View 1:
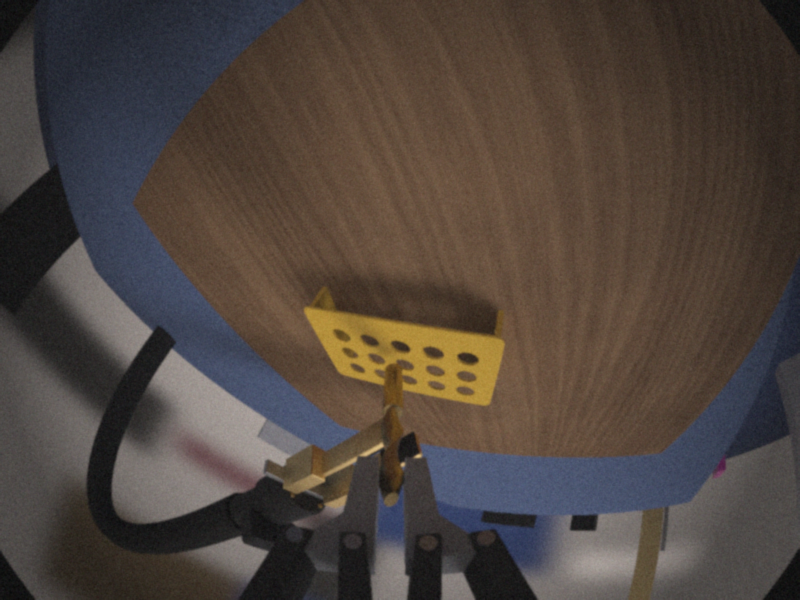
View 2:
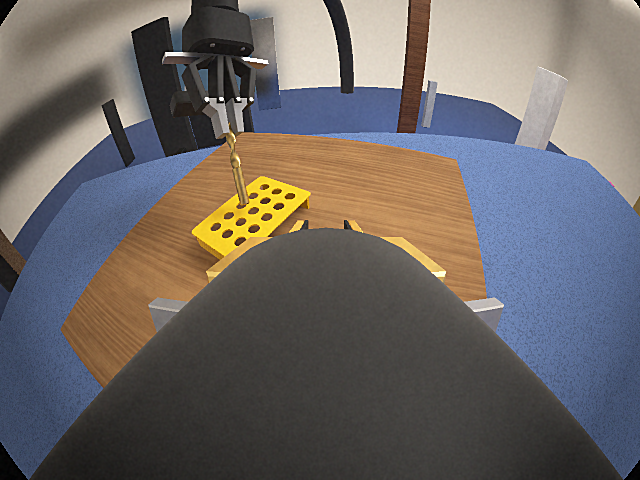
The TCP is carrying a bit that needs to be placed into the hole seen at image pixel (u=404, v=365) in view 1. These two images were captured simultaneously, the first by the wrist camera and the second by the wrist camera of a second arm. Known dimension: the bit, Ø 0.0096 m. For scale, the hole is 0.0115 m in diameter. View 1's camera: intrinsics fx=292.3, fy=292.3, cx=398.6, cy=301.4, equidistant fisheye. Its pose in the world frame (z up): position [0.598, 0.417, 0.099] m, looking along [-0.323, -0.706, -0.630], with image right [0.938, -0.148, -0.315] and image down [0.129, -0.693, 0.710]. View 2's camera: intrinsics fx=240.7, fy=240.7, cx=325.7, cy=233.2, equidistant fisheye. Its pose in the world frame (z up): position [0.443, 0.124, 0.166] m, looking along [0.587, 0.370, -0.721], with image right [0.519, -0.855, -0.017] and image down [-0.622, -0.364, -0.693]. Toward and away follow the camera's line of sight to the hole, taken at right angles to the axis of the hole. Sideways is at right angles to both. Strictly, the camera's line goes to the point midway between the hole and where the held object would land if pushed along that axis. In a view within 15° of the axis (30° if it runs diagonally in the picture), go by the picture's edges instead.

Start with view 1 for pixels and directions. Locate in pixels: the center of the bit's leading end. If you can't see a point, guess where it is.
(393, 369)
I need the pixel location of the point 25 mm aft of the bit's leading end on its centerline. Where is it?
(393, 398)
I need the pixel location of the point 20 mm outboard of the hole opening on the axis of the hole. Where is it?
(393, 395)
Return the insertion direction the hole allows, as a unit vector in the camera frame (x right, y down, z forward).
[0.31, -0.71, 0.63]
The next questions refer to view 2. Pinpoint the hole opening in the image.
(253, 210)
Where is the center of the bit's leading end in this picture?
(245, 204)
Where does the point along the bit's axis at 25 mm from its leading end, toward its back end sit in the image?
(239, 179)
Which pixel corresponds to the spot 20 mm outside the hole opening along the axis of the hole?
(248, 194)
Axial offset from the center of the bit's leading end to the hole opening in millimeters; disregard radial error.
7.7 mm
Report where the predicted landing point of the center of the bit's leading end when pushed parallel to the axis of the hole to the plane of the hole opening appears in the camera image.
(247, 210)
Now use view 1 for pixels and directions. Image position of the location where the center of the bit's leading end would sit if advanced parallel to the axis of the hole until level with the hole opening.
(398, 358)
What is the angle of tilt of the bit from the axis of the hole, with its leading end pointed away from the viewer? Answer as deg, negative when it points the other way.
32
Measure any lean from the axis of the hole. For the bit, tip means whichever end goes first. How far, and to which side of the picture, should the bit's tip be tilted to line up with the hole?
11° to the right
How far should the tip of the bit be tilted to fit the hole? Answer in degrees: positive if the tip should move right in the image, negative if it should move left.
+11°
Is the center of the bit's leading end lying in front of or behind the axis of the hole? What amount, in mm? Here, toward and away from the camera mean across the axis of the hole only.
4.8 mm in front
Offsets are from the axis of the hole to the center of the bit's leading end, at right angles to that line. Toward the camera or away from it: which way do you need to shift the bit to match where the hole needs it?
Away
